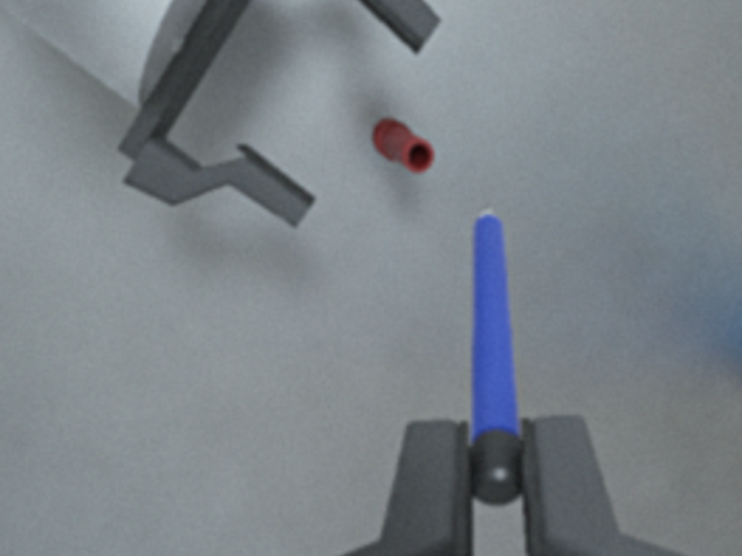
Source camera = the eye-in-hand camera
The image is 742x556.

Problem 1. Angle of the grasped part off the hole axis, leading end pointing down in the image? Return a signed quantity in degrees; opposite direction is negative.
-9

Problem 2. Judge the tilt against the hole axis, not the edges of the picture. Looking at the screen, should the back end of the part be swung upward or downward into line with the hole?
upward

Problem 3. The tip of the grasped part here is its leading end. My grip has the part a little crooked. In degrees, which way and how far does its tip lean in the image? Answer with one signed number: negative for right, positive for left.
-19°

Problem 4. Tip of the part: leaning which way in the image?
Right

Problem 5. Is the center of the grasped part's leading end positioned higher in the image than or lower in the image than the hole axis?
Lower

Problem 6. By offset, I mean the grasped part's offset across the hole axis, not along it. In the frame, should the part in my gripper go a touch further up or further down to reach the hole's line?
up
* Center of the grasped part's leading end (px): (487, 206)
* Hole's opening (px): (418, 156)
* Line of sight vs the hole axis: 17°

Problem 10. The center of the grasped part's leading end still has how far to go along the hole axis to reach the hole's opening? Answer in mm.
Hard to tell from this far: roughly 59 to 89 mm. A closer look would help.
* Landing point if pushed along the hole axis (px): (419, 161)
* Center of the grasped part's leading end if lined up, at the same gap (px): (487, 199)
